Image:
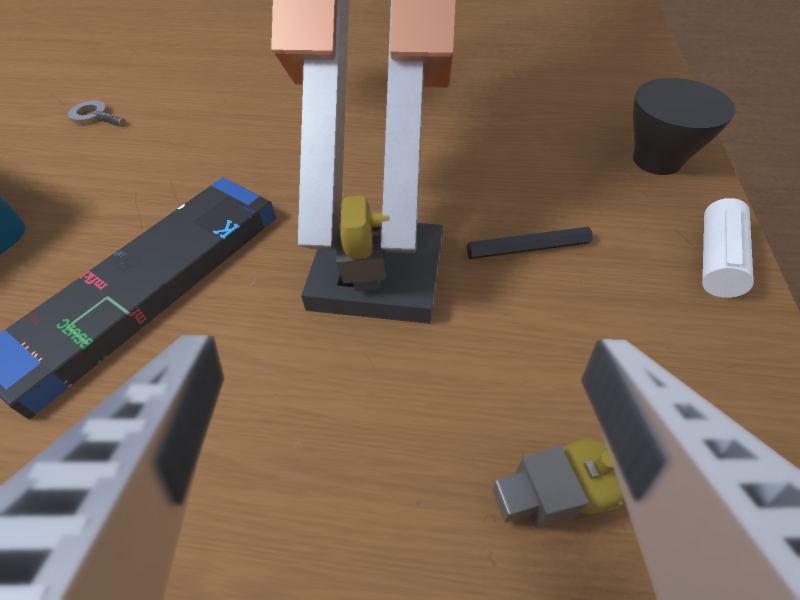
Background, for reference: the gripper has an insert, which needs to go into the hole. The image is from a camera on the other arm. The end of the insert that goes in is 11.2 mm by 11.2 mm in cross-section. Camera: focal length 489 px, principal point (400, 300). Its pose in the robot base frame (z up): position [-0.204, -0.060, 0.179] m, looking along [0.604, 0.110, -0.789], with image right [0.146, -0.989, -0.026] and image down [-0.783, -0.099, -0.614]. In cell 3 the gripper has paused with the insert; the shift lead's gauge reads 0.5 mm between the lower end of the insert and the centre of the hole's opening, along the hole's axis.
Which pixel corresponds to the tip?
(367, 280)

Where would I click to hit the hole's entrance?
(352, 276)

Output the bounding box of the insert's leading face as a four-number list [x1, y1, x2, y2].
[355, 271, 379, 291]

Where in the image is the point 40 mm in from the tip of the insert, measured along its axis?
(353, 213)

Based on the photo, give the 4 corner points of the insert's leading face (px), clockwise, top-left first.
(355, 273), (379, 271), (379, 288), (355, 291)

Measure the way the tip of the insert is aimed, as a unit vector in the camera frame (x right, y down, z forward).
[0.08, 0.62, 0.78]

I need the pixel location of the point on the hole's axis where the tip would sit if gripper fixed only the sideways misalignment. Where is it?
(352, 275)

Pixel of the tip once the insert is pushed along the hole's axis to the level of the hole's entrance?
(367, 281)

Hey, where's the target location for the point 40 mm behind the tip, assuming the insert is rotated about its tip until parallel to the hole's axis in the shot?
(359, 213)

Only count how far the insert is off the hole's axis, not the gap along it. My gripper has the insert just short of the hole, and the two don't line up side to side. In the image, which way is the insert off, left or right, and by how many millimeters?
Right, 6.3 mm

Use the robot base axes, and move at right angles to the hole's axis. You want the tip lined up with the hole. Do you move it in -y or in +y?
+y

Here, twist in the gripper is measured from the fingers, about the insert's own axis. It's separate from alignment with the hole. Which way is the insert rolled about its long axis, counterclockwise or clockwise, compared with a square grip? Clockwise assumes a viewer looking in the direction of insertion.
counterclockwise

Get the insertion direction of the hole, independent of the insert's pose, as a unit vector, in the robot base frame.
[0.00, 0.00, -1.00]

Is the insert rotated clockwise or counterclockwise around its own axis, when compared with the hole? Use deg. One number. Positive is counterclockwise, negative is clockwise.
11

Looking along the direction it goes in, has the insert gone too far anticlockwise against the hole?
Yes

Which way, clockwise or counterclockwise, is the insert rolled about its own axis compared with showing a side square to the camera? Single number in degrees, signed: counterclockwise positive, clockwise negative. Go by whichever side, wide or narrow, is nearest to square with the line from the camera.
-8

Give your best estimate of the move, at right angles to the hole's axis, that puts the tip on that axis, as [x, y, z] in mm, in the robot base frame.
[2.0, 7.2, 0.0]

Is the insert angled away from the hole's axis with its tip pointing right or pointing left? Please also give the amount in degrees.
right, 3 degrees

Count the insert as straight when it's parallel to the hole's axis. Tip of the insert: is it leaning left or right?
Right.

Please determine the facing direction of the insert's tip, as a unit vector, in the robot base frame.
[0.00, -0.05, -1.00]

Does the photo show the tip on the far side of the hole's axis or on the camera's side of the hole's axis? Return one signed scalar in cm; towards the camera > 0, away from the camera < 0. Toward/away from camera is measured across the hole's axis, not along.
0.41

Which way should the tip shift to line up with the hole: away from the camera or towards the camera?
away
